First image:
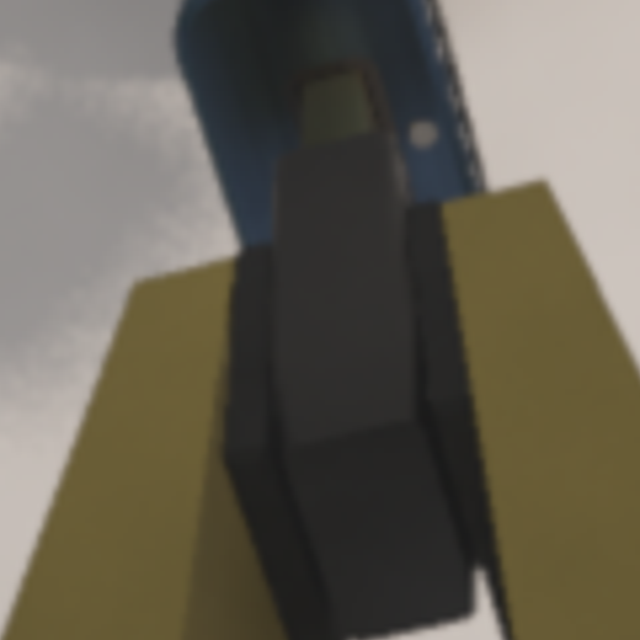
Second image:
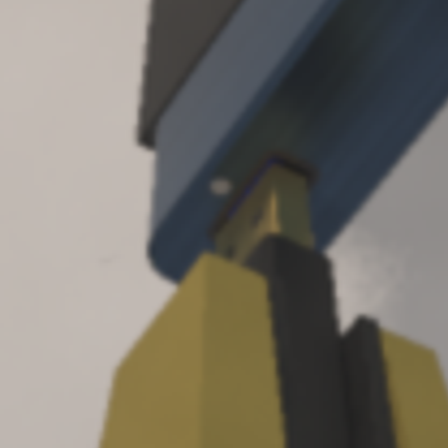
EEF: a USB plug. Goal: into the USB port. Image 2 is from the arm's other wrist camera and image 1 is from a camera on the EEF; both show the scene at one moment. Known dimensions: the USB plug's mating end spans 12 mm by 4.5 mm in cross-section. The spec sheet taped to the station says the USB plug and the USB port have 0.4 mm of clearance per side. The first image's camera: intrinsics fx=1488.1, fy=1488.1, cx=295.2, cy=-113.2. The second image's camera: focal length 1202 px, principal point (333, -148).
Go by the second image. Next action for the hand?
It's lined up and straight, so guide it straight in.
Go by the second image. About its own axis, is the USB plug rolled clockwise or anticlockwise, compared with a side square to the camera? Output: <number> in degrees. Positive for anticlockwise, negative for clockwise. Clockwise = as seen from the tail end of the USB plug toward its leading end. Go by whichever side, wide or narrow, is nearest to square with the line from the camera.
-34
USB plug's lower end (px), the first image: (352, 146)
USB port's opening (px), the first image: (351, 150)
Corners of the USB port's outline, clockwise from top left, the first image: (293, 83), (363, 65), (407, 214), (340, 231)
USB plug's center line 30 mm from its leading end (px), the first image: (372, 404)
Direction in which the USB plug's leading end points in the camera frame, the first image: [0.00, -0.30, 0.95]
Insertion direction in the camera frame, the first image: [0.00, -0.31, 0.95]
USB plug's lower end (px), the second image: (260, 207)
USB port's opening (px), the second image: (263, 204)
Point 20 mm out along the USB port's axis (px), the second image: (269, 348)
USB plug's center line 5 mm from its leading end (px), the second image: (261, 239)
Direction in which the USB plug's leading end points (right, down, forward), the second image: [-0.08, -0.42, 0.90]
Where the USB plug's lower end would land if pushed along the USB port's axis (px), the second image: (260, 205)
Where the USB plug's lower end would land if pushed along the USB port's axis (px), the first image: (352, 145)
